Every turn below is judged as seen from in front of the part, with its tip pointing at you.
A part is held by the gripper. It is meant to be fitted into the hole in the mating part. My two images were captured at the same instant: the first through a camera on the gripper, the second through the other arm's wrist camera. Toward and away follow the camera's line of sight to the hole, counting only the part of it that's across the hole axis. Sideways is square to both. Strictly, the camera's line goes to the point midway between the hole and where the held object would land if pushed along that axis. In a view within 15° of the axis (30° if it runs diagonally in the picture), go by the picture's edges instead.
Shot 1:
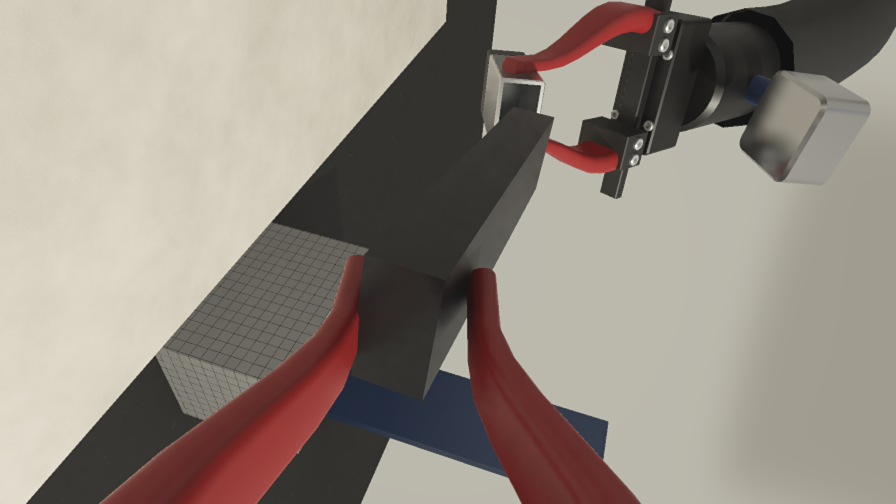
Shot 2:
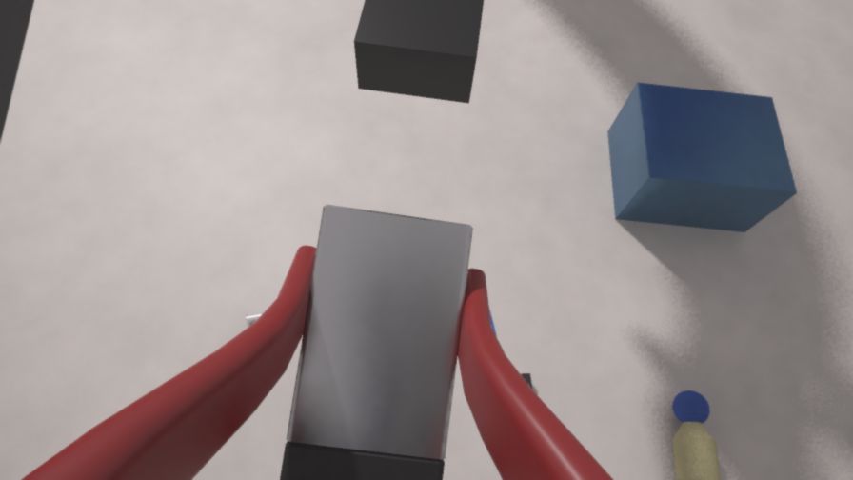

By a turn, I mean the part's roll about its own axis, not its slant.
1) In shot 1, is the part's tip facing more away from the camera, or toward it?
away
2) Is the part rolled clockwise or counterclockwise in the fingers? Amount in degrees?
counterclockwise, 3°
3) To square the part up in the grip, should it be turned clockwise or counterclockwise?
clockwise
